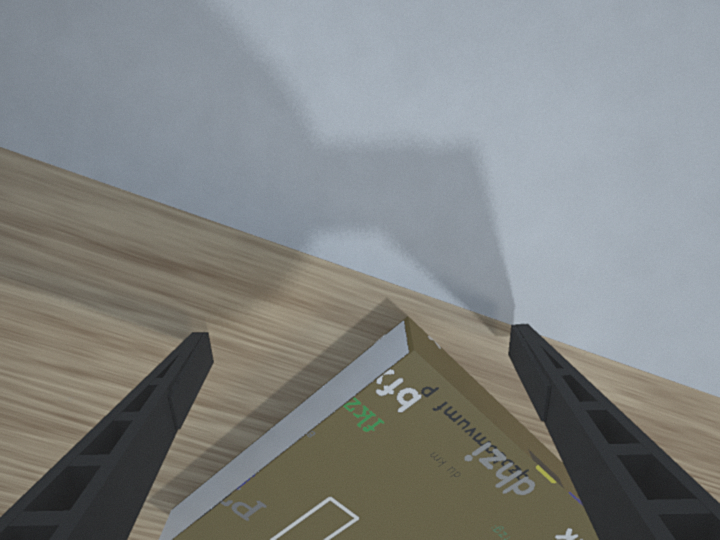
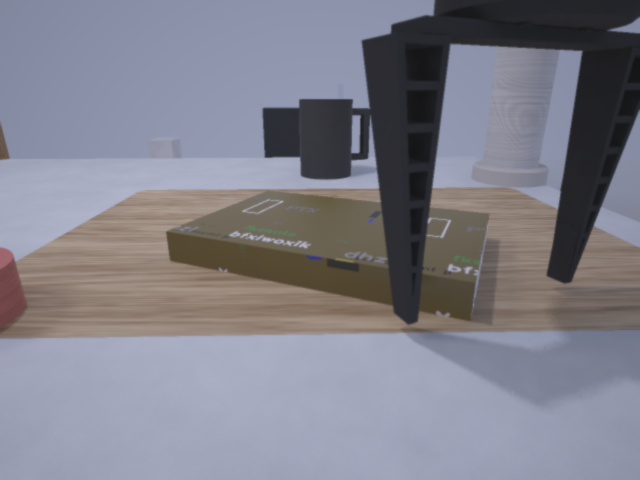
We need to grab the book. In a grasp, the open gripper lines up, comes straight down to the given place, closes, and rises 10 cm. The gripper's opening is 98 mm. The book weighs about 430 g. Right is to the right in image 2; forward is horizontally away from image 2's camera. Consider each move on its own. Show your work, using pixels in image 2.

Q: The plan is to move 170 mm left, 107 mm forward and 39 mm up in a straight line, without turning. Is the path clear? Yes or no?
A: Path of the gripper's tip: [489, 296] to [207, 180]
Height above the table: 8 mm to 47 mm
After 37 mm, a finger hits the book at [483, 242].
Answer: No

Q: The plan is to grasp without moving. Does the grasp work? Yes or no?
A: Open fingertips: [410, 316] and [555, 280]
Their height above the table: 8 mm
Way in: clear.
The fingers overlap it by 14 mm from their tips.
They meet a corner or a slope.
That's too steep for friction to hold.
Answer: No
